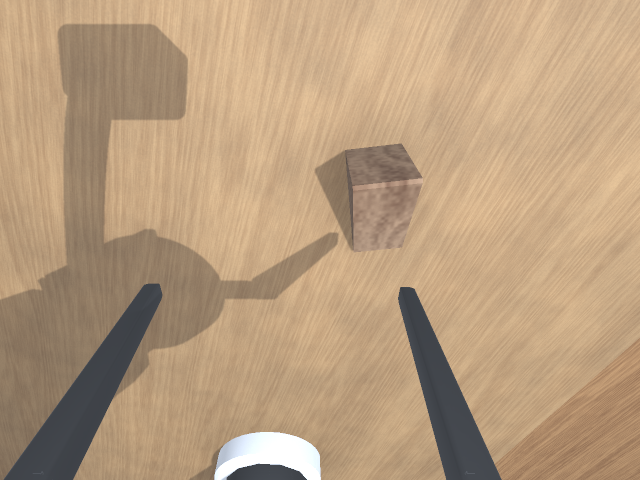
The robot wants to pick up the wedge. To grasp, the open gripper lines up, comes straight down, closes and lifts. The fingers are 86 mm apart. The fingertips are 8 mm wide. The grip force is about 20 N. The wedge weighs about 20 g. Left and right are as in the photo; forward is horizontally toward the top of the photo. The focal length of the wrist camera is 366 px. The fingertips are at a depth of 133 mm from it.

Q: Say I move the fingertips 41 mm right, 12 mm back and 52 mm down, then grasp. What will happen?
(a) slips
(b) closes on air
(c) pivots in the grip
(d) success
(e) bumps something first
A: a
